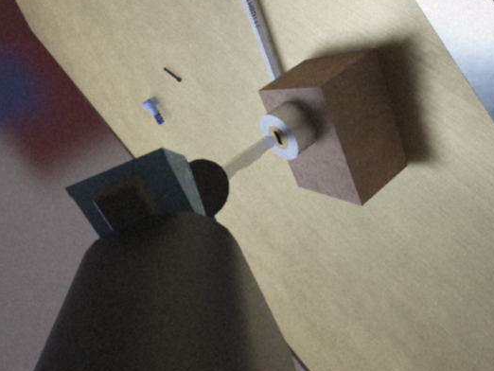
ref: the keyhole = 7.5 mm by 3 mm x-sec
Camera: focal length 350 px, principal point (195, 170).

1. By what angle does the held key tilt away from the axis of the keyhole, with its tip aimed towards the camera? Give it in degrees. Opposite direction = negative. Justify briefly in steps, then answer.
Tip at (275, 138)
30 mm back along its center line: (226, 172)
If it were straight, that would be at (226, 174)
The difference has a component of 0.1 px nearer to the camera
At about 0.75 px/mm, that's 0.1 / 0.75 = 0.1 mm
Its tail end leans asin(0.1 / 30) = 0° that way
So: 0
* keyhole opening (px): (278, 137)
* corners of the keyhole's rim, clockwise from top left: (273, 130), (277, 131), (283, 144), (278, 144)
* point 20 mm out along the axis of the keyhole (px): (246, 160)
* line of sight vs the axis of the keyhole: 60 degrees
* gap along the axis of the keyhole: 1.1 mm
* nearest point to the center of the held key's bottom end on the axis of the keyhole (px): (276, 139)
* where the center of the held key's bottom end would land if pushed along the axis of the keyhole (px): (277, 137)
